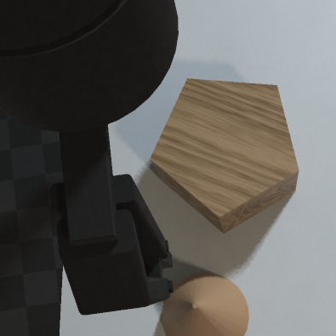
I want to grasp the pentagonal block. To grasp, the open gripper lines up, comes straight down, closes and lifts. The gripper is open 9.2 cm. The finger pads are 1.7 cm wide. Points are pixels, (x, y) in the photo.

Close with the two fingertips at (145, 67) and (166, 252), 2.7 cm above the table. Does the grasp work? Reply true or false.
false
